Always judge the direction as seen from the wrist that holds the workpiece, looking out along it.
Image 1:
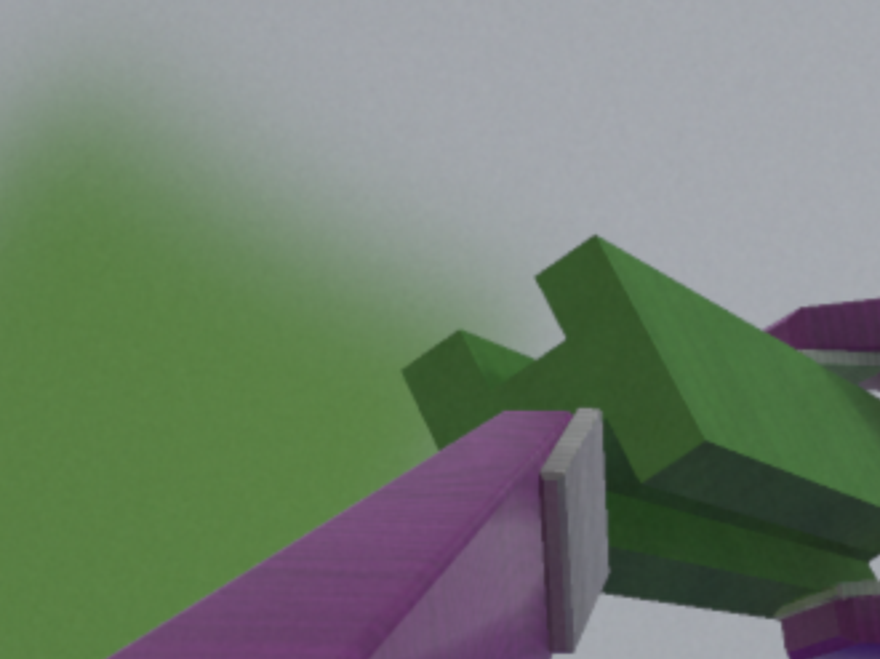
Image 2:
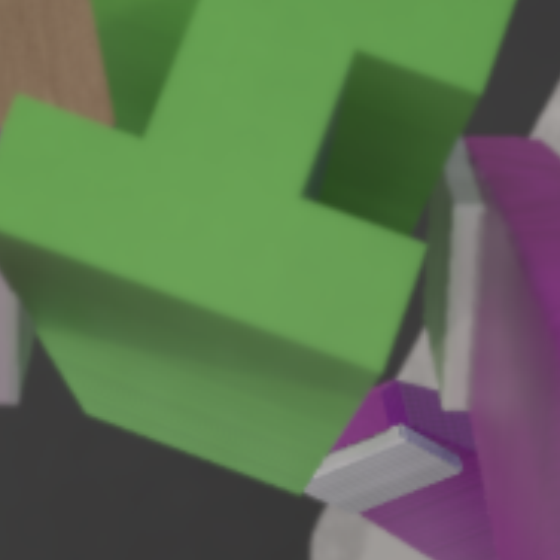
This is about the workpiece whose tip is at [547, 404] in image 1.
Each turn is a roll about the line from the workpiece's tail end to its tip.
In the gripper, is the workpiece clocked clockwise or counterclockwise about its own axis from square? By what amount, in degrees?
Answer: clockwise, 20°
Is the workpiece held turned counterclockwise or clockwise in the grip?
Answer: clockwise
